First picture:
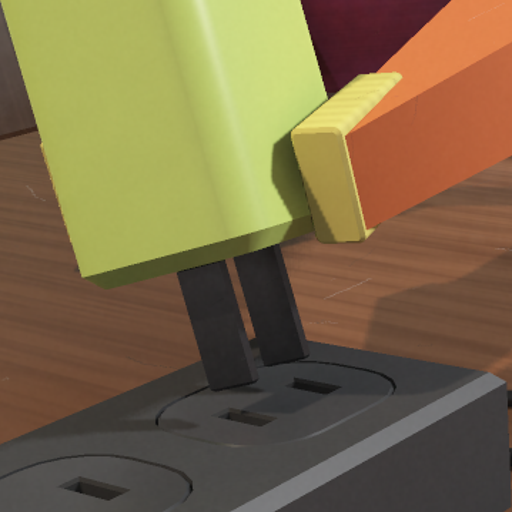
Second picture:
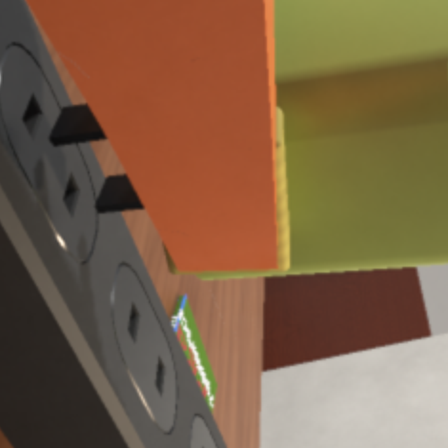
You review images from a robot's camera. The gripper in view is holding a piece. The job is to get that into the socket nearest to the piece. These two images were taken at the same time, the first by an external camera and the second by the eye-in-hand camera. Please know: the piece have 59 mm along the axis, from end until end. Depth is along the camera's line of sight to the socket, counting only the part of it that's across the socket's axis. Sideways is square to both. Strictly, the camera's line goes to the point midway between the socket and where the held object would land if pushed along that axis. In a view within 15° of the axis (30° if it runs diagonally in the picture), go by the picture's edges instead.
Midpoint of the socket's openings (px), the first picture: (277, 400)
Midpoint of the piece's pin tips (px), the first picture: (262, 374)
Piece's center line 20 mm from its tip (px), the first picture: (218, 220)
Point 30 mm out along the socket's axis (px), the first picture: (259, 167)
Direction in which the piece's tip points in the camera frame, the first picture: [0.27, 0.96, 0.07]
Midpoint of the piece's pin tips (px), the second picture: (79, 162)
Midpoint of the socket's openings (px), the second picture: (53, 157)
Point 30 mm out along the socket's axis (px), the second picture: (251, 105)
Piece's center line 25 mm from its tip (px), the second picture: (236, 142)
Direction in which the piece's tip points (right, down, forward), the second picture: [-0.93, -0.01, 0.36]
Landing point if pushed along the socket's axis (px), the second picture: (55, 168)
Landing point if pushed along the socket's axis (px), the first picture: (264, 402)
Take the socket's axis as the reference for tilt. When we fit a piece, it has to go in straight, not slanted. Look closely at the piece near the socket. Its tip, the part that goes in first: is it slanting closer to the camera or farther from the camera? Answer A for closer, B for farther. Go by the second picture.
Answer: B
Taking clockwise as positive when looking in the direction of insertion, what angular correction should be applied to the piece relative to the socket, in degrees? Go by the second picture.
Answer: 10.9°
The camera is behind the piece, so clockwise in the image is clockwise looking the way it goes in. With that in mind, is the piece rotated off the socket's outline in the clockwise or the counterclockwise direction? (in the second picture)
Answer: It's rotated off in the counterclockwise direction.
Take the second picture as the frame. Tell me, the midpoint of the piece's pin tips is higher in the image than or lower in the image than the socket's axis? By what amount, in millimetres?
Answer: 1.6 mm lower
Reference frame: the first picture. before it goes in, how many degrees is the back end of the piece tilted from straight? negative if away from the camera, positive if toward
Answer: -12.2°
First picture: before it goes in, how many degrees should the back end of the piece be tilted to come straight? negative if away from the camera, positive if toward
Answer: +12.2°
